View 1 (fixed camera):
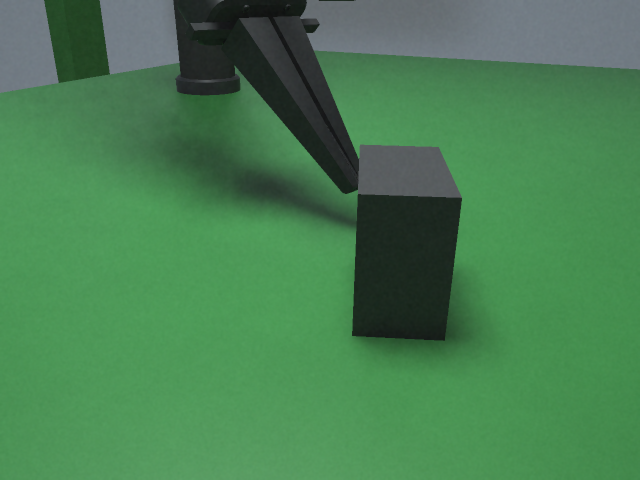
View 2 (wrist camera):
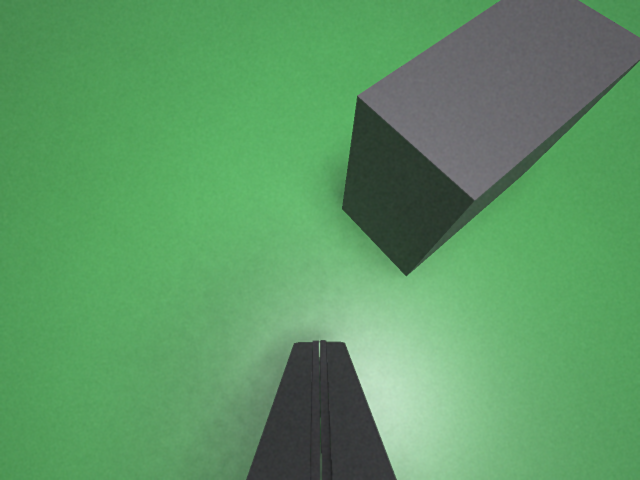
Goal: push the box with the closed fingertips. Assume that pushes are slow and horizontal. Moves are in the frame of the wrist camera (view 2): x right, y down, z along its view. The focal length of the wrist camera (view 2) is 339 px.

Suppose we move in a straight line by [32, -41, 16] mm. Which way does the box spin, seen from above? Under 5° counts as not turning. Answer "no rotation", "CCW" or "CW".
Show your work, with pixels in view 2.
The push goes from [319, 351] to [412, 217].
In view 2, it goes mostly up.
The center of mass is at [463, 145]. Projected to the push's height, it's at [456, 157].
The push's line passes through the center of mass.
Pushing up, through the center of mass, slides it with almost no turn.
Answer: no rotation
